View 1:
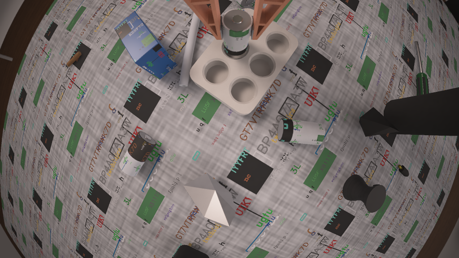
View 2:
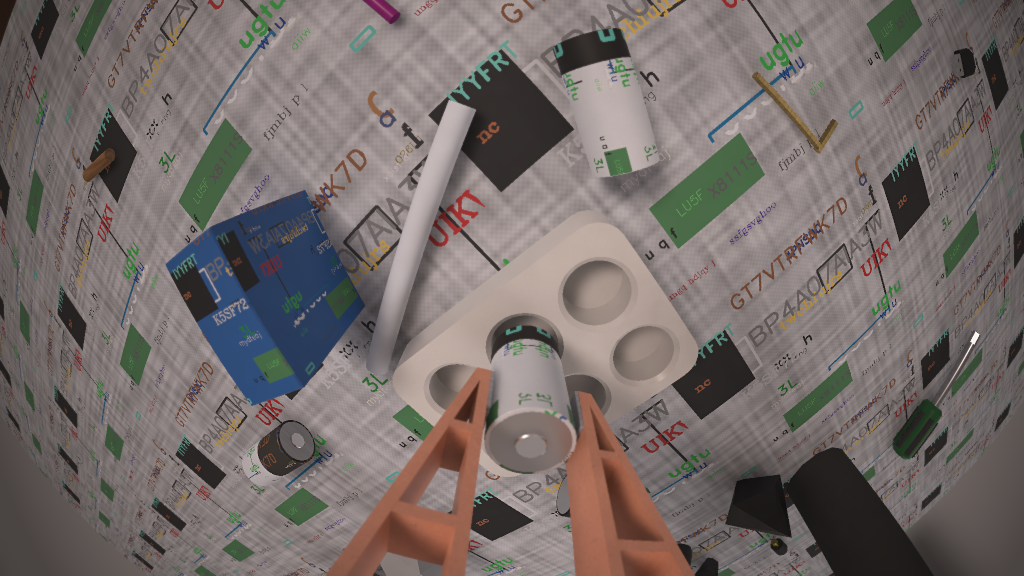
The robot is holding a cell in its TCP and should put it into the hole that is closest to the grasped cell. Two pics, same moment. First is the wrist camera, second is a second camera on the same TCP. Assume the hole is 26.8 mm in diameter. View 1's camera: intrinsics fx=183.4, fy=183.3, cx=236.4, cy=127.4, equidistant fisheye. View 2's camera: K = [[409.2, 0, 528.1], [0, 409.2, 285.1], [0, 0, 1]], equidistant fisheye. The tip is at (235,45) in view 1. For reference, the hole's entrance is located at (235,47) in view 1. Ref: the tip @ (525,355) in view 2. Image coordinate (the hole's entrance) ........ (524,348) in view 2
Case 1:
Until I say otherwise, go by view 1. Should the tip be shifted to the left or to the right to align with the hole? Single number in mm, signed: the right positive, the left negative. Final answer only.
0
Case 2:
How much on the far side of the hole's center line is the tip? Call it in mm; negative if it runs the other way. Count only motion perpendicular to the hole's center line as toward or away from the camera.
0
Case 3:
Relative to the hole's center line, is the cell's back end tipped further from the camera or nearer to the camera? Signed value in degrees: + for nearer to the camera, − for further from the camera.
-1.2
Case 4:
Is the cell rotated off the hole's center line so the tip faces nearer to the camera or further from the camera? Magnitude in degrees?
Nearer, 1.2 degrees
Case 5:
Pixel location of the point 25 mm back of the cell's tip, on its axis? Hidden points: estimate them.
(236,34)
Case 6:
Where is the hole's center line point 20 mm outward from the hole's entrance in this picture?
(235,38)
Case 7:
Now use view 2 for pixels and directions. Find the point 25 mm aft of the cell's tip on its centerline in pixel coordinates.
(527,393)
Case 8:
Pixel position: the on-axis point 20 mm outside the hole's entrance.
(525,377)
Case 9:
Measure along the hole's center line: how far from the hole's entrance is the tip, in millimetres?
5 mm
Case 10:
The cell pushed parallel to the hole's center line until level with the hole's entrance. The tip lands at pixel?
(525,348)
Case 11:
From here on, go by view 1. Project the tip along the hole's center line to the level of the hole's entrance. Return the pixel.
(235,47)
